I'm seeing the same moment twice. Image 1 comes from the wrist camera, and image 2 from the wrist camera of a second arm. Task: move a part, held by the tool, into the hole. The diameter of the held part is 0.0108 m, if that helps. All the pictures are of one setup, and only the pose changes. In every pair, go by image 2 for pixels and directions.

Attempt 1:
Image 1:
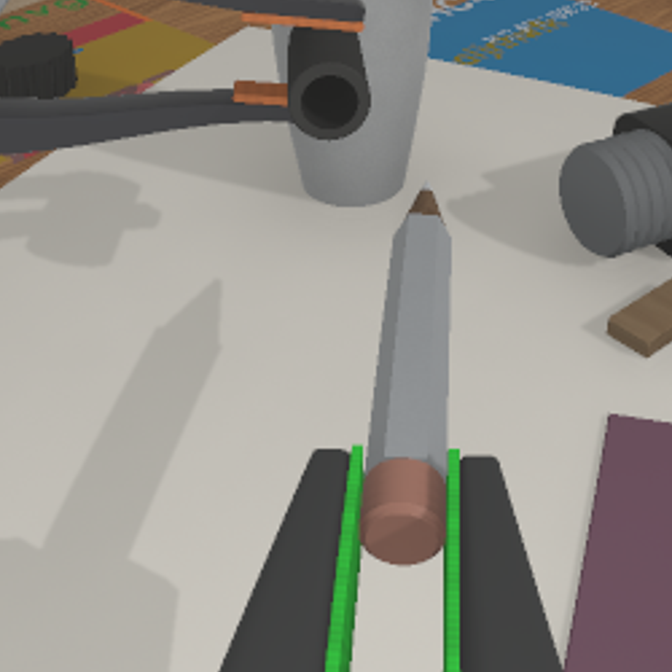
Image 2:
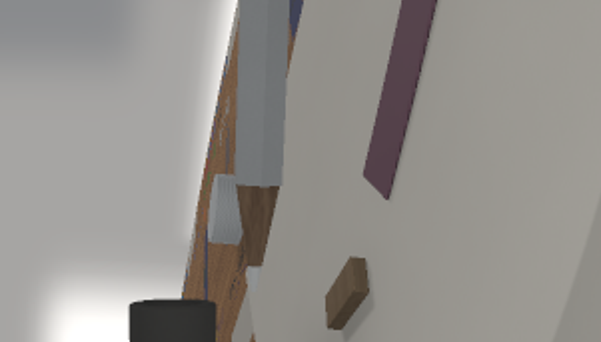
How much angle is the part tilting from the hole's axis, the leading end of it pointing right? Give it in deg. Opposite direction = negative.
-1
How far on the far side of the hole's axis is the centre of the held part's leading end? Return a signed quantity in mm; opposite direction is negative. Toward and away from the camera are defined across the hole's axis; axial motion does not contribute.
21

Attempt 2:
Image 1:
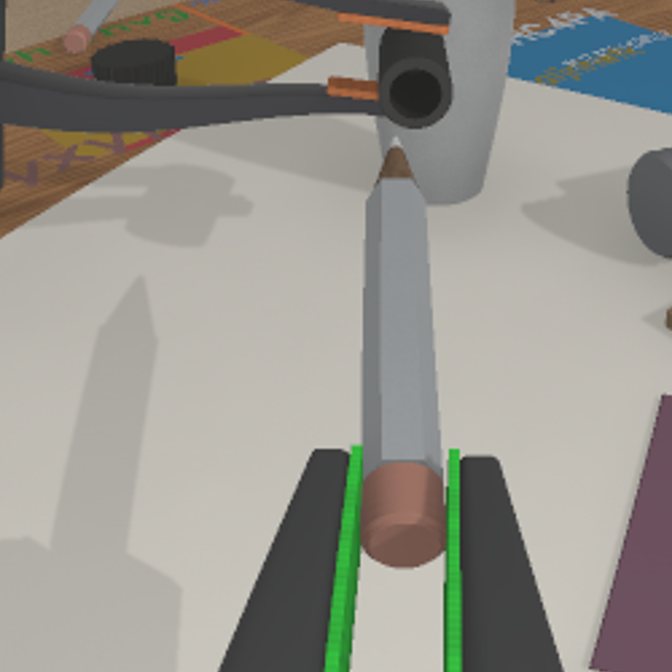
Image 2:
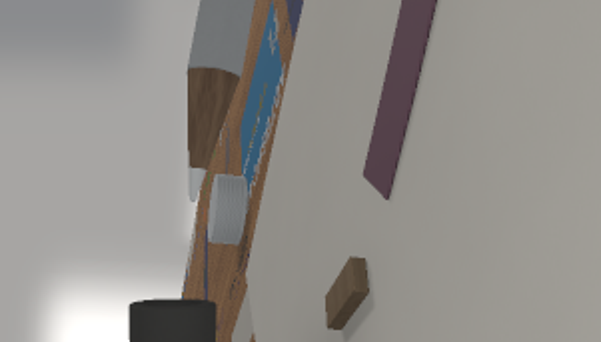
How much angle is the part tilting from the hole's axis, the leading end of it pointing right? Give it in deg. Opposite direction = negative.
-8
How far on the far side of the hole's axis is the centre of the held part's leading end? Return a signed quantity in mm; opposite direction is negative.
-4

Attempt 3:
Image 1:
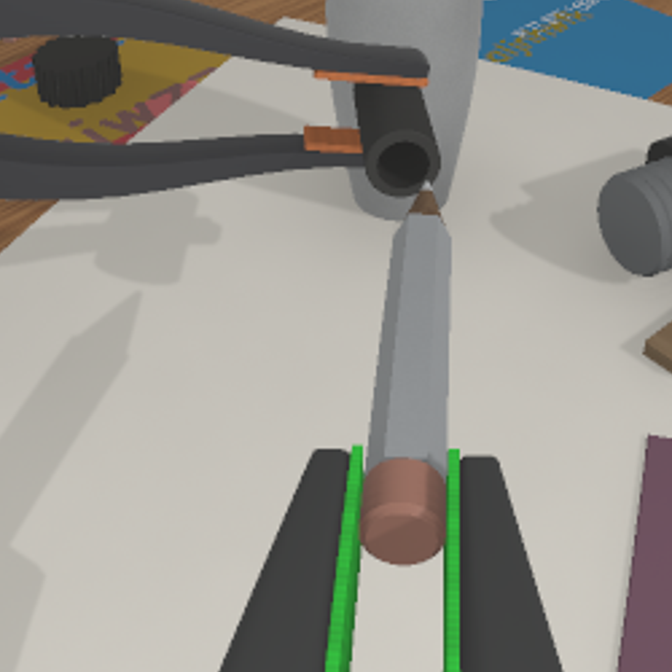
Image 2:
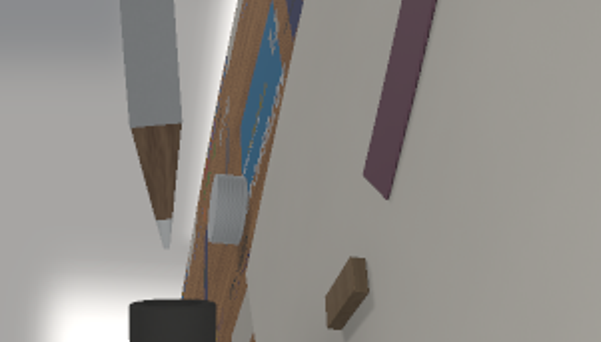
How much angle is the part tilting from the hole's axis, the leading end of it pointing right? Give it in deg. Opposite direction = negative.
5
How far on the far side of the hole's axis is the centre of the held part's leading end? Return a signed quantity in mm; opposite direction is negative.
4
